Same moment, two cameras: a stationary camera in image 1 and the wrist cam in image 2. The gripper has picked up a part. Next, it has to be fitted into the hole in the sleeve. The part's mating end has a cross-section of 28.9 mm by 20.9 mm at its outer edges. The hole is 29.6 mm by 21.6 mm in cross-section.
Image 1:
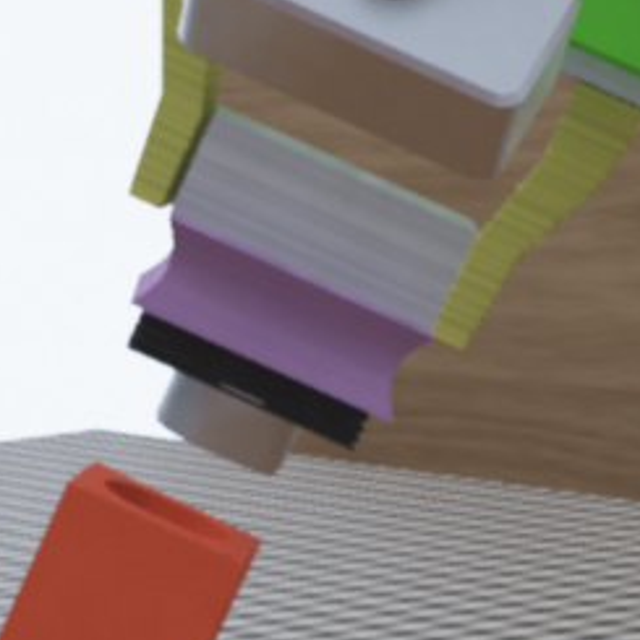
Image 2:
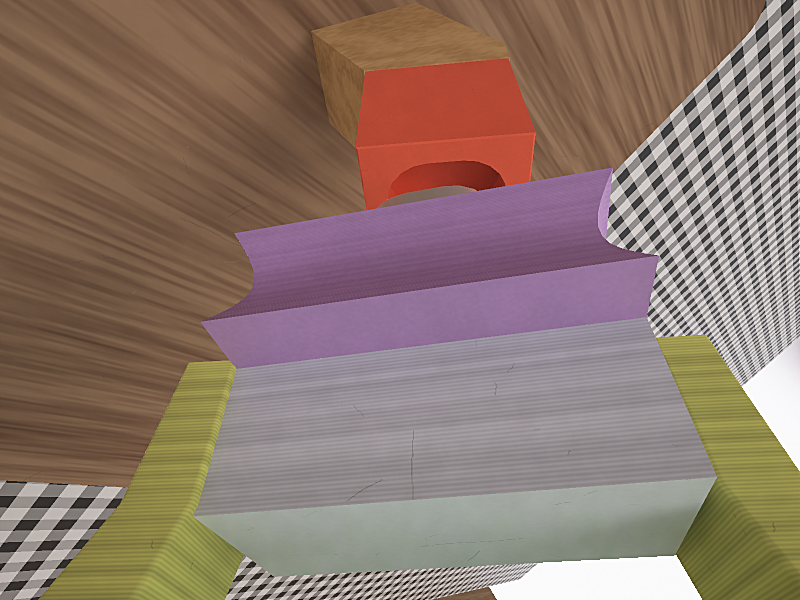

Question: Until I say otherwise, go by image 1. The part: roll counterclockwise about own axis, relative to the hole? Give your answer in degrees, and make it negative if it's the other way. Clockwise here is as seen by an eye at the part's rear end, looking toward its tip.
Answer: 7.0
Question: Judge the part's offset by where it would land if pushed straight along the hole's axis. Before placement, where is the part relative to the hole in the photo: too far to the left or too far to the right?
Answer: It's too far to the right.
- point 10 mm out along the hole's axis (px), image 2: (448,225)
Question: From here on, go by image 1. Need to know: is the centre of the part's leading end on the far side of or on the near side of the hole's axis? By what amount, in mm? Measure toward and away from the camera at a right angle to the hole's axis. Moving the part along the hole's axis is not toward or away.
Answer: 6.2 mm to the near side
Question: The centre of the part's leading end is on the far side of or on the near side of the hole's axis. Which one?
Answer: near side
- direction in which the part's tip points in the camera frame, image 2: [0.01, -0.72, 0.69]
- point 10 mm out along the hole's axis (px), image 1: (187,468)
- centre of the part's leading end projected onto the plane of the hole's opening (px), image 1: (180,522)
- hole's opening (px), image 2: (446,200)
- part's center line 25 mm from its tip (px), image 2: (437,314)
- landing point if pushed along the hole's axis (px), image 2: (429,181)
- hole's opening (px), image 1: (167,510)
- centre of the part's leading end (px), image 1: (215,445)
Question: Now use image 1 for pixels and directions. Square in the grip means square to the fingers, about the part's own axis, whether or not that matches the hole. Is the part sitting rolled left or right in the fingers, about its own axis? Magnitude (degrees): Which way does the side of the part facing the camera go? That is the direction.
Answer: 7.0° right
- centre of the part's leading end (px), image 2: (432,227)
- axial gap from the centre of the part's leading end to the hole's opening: 17.9 mm
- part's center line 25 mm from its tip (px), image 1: (266,337)
